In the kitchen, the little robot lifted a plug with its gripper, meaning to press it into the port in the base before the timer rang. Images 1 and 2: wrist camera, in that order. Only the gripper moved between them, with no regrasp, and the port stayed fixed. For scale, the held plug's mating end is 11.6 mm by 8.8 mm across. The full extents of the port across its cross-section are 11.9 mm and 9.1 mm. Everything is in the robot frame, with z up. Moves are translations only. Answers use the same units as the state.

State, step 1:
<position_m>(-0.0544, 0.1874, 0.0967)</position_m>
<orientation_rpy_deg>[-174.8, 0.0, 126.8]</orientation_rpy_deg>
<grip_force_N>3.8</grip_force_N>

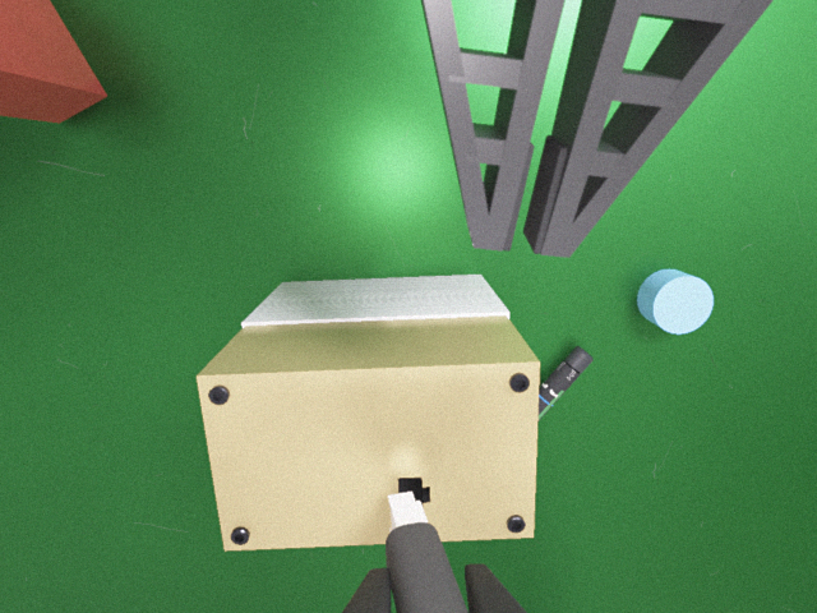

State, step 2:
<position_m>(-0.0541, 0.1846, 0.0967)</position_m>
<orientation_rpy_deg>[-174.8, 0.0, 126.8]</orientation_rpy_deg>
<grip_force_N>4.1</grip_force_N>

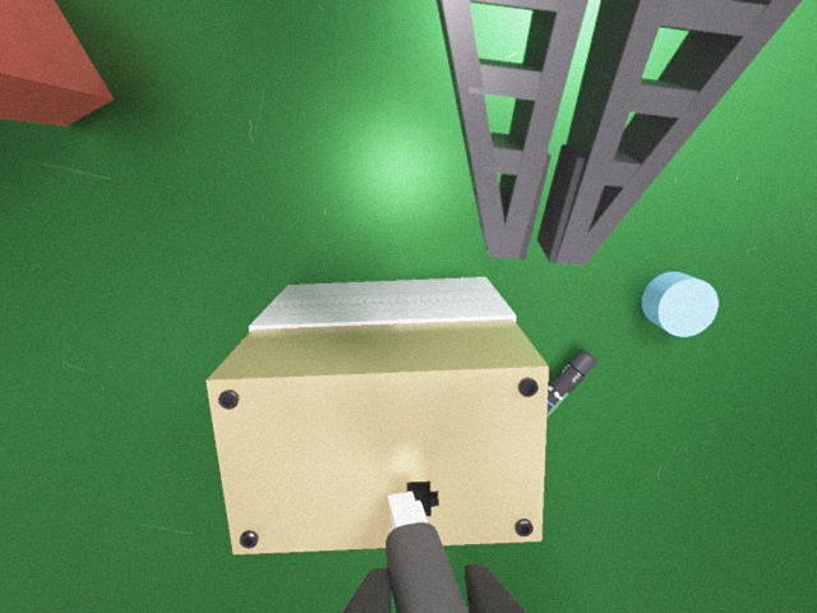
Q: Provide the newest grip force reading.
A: 4.1 N
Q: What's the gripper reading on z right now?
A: 0.0967
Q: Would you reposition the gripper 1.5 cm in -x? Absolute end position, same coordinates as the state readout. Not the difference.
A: (-0.0691, 0.1846, 0.0967)
